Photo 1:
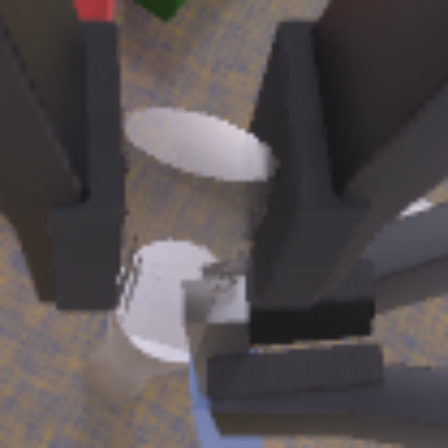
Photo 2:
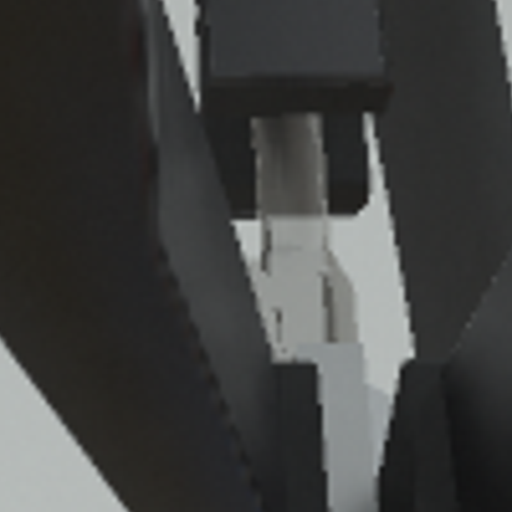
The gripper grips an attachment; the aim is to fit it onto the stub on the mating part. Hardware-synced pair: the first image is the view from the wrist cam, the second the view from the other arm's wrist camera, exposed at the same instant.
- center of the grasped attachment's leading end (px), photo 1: (164, 309)
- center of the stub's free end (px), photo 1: (214, 300)
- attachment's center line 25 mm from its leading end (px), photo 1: (176, 256)
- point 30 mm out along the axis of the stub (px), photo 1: (204, 233)
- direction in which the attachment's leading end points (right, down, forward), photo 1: [0.05, 0.36, 0.93]
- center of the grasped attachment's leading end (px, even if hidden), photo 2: (305, 381)
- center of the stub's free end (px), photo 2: (326, 365)
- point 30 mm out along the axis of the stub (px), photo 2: (311, 184)
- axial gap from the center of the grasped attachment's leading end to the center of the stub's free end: 2.7 mm
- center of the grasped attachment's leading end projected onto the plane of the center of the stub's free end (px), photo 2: (307, 398)
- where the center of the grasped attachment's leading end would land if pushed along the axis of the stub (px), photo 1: (165, 314)

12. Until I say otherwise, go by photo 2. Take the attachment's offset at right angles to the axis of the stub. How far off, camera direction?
8.5 mm too far from the camera.

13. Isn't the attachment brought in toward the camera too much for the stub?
No

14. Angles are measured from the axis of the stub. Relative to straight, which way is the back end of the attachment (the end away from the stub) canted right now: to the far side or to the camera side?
Camera side

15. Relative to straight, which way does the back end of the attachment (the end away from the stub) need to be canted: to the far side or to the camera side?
Far side

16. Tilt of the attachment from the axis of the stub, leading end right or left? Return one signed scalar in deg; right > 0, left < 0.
0

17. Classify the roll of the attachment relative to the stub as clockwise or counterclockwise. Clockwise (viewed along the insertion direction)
clockwise

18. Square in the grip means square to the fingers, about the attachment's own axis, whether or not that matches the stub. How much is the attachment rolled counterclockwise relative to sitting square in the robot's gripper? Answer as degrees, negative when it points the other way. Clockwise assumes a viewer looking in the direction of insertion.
-20

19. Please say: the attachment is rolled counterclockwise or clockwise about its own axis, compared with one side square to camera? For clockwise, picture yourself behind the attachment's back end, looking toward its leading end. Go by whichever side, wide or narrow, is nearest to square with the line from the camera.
clockwise
